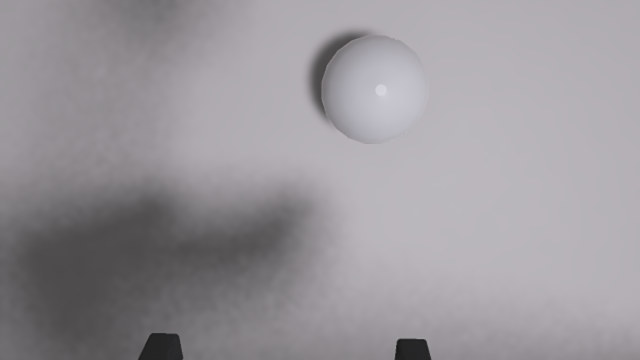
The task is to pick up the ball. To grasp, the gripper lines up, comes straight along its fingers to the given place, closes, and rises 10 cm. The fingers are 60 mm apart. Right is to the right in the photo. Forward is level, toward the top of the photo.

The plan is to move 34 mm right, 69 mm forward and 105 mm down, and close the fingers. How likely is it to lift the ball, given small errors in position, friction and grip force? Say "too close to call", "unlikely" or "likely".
likely

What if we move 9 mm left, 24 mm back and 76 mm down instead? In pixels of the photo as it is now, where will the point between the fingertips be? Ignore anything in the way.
[285, 299]

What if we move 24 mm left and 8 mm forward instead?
[199, 320]

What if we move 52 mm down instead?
[300, 272]
